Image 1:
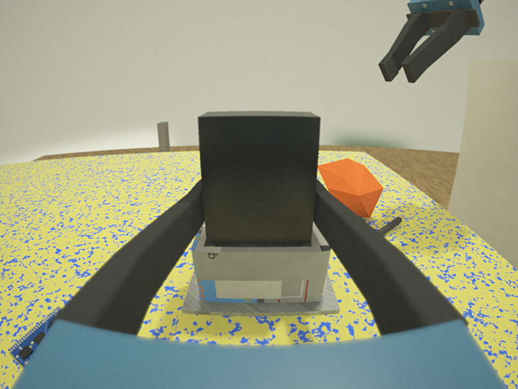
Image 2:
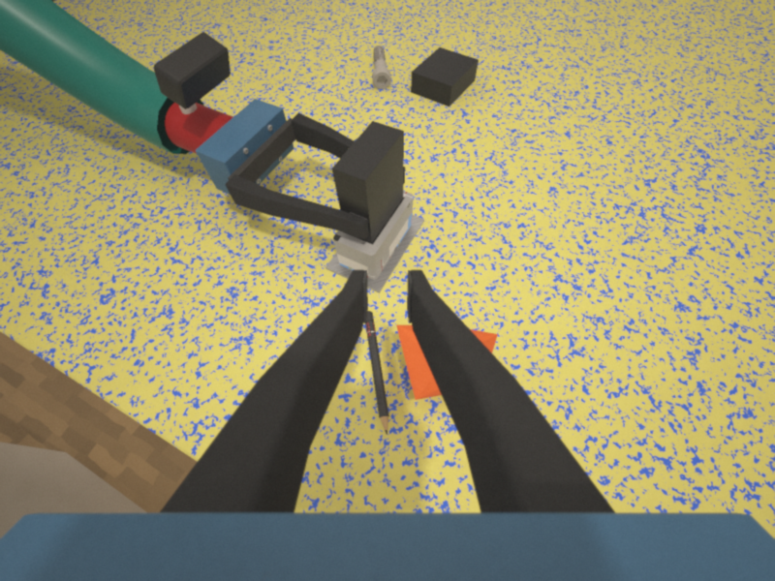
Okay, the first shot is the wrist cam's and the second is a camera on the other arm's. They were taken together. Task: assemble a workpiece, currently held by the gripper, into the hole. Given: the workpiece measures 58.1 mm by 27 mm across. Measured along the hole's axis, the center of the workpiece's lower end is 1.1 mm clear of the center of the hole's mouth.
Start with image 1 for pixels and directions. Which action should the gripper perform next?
It's lined up and straight, so push it straight in.

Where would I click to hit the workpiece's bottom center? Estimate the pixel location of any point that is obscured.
(258, 232)

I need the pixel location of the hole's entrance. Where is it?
(257, 233)

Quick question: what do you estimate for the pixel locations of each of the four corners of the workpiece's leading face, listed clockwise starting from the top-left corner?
(213, 221), (304, 221), (311, 243), (206, 243)

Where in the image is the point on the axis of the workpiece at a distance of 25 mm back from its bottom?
(259, 193)

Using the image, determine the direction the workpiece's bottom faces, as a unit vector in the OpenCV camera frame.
[0.00, 0.93, 0.37]

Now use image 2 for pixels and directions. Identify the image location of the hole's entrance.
(375, 214)

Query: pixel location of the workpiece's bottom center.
(374, 214)

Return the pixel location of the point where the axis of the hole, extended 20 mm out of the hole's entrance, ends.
(373, 198)

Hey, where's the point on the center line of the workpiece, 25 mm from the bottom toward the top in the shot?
(372, 193)

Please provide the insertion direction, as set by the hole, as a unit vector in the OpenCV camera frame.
[0.03, 0.50, 0.86]

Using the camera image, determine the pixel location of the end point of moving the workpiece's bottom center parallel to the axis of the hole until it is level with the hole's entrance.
(374, 214)

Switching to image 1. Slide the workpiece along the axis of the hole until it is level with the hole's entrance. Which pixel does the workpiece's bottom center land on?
(258, 233)

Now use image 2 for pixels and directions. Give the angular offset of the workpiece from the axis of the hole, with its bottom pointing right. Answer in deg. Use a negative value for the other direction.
0
